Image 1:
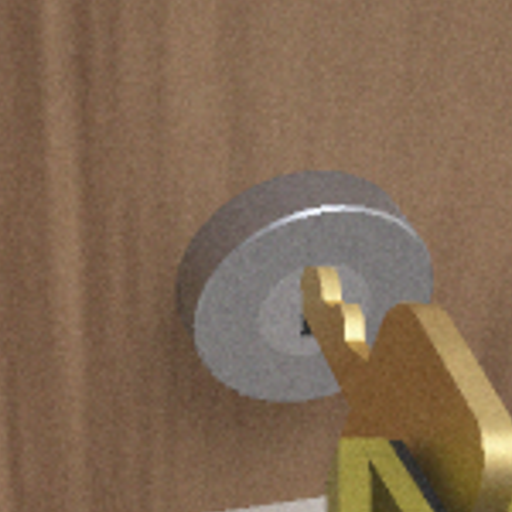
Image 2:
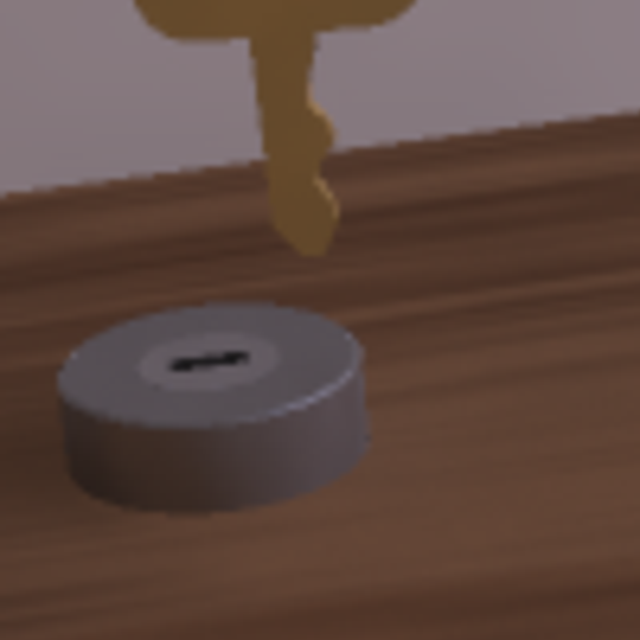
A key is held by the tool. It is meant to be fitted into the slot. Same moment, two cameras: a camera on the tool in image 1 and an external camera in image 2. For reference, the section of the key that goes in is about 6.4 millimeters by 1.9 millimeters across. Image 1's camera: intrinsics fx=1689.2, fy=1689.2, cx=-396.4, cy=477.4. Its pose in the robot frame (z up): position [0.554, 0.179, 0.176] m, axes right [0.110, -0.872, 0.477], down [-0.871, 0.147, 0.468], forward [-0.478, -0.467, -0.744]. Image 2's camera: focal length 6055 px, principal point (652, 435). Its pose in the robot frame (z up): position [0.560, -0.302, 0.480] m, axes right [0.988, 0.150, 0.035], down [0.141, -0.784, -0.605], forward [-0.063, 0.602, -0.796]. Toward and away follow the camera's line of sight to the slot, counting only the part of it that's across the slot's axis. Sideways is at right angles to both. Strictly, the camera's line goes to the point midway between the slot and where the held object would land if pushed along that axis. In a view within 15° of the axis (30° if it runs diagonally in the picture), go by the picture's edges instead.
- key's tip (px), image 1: (311, 273)
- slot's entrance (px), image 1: (313, 310)
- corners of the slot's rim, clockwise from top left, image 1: (304, 286), (327, 282), (323, 333), (300, 337)
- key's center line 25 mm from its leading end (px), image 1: (387, 417)
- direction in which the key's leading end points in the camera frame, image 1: [0.03, -0.65, 0.76]
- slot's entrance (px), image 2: (208, 361)
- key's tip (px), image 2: (314, 251)
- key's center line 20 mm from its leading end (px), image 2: (286, 35)
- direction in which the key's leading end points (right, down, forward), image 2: [0.10, 0.92, 0.38]
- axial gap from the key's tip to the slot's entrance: 7.7 mm
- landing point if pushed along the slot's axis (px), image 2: (322, 331)
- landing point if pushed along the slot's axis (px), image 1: (289, 236)
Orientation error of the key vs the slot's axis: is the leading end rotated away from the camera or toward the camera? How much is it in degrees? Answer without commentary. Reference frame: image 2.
toward, 2°
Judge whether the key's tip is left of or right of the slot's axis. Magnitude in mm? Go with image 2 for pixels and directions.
right, 10.1 mm
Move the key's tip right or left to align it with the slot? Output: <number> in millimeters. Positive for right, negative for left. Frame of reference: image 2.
-10.1
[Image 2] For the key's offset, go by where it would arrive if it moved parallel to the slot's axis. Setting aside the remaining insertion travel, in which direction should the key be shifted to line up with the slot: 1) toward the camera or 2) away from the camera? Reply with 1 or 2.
1
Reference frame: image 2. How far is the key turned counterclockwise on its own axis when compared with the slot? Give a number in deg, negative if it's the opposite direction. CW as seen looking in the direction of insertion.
-11
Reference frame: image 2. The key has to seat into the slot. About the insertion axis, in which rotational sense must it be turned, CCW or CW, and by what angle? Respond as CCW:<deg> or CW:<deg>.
CCW:11
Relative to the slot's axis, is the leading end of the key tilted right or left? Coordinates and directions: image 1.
right
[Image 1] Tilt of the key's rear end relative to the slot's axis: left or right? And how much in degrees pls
left, 2°
